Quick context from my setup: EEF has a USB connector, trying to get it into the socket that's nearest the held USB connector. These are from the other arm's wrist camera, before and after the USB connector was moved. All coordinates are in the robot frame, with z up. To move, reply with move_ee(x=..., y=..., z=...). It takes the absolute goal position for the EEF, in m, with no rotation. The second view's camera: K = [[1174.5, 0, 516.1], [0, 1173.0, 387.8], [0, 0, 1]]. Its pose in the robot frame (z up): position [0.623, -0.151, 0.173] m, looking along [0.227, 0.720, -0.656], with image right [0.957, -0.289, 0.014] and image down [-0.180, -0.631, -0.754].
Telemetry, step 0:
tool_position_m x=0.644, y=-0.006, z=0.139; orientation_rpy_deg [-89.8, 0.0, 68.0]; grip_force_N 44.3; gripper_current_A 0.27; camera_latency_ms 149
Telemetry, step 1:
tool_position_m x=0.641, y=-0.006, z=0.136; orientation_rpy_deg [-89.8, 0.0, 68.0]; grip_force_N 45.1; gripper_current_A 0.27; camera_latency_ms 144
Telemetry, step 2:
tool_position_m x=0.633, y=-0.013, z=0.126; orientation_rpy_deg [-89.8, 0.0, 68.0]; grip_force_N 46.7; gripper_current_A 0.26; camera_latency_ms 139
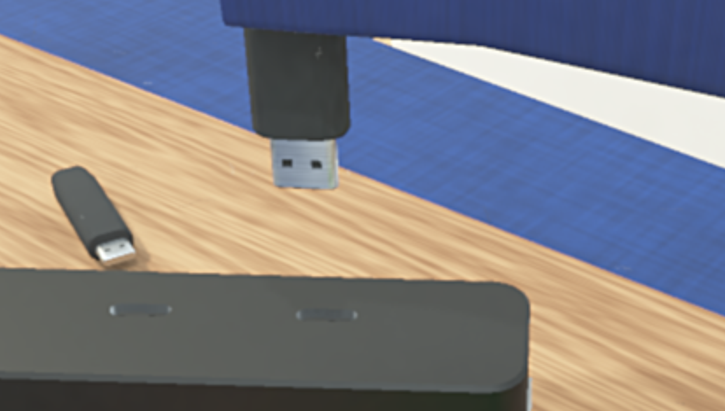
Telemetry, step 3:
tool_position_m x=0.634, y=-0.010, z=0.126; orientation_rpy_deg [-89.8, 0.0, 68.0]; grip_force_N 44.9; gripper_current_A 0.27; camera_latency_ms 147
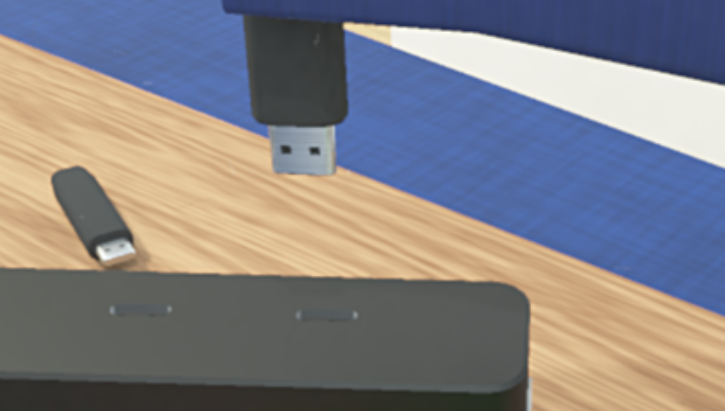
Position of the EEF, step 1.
x=0.641, y=-0.006, z=0.136

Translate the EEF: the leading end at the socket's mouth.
move_ee(x=0.635, y=-0.006, z=0.100)
